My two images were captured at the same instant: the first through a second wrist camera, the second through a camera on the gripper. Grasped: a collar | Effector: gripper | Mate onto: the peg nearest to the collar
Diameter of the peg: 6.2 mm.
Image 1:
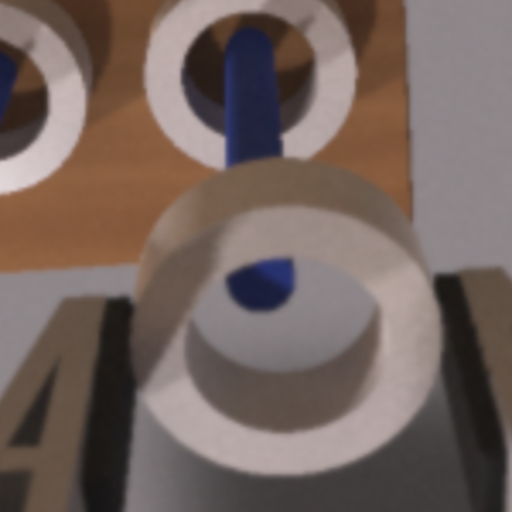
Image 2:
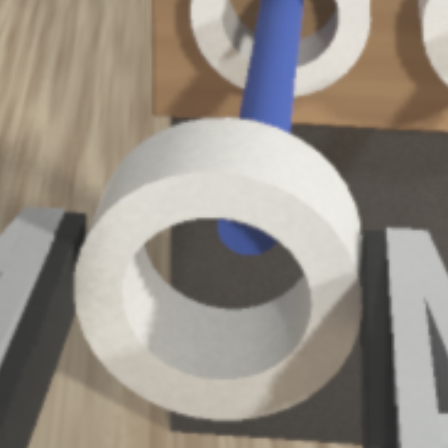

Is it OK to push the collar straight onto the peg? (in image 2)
Yes. It's lined up and straight, so push it straight on.
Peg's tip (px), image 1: (260,282)
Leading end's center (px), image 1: (282,290)
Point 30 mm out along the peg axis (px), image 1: (268,482)
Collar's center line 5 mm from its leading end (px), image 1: (284,318)
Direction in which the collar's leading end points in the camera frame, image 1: [0.07, -0.45, 0.89]
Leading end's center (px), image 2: (228,235)
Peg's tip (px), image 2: (249,228)
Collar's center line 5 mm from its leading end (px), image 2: (222,266)
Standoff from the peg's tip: 2 mm
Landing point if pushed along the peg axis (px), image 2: (229,226)
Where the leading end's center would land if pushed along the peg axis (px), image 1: (282,282)
